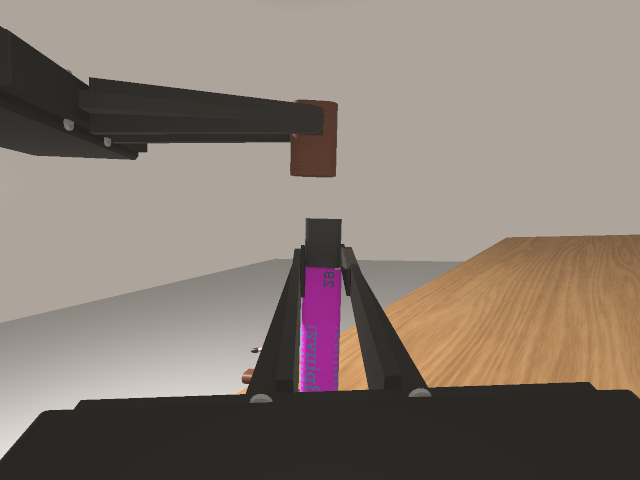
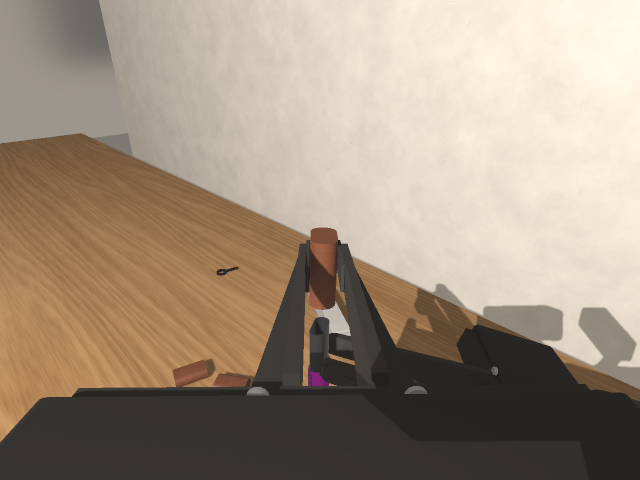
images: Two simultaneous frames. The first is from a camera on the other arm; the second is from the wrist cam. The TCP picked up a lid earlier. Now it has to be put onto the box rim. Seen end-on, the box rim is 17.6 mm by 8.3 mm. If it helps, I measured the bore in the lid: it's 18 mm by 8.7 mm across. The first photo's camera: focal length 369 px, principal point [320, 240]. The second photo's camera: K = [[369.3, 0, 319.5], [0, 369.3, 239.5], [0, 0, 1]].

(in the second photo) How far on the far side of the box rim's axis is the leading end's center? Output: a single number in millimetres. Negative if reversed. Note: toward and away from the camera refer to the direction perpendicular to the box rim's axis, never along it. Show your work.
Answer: The second photo: leading end at [322, 298], box rim at [319, 326]
The first photo: leading end at [313, 176], box rim at [323, 218]
Let g be the gap along the axis, d the offset away from the second photo's camera, and s the offset to the right in the second photo
s ≈ 1.1 mm
In the second photo it looks 13.5 mm out along the axis: 0.83 g + 0.56 d = 13.5
In the first photo it looks -5.6 mm across the axis (right is positive): 0.99 d + 0.1 s = -5.6
Solving: g = 20.2 mm, d = -5.8 mm
So: -5.8
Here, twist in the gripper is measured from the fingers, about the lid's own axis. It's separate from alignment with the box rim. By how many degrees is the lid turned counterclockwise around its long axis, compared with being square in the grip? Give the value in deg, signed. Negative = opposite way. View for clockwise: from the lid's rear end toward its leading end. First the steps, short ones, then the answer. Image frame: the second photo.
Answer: Across its leading end, its midline runs from [309, 298] to [334, 298]
Square in the fingers, that would run from [309, 298] to [334, 298]
So it's rolled about 0°
So: 0
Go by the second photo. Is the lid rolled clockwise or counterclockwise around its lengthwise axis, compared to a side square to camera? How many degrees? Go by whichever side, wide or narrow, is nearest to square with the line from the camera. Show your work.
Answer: Across its leading end, its midline runs from [309, 298] to [334, 298]
Square to the camera, that would run from [309, 297] to [334, 298]
So it's rolled about 2° counterclockwise
So: 2° counterclockwise
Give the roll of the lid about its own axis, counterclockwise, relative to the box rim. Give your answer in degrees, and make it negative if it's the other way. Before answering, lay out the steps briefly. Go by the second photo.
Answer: Across its leading end, its midline runs from [309, 298] to [334, 298]
Matched to the box rim, that would run from [309, 296] to [334, 300]
So it's rolled about 15° counterclockwise
So: 15
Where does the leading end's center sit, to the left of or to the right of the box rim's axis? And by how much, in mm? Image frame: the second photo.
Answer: 1.1 mm right
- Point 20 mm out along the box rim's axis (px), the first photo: [324, 177]
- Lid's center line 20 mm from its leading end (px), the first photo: [314, 133]
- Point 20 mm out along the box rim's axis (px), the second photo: [319, 292]
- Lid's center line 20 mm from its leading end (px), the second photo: [323, 261]
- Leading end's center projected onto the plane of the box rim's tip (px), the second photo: [321, 332]
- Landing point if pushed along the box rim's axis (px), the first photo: [312, 218]
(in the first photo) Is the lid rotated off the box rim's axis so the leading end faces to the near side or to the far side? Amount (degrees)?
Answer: 1° to the far side
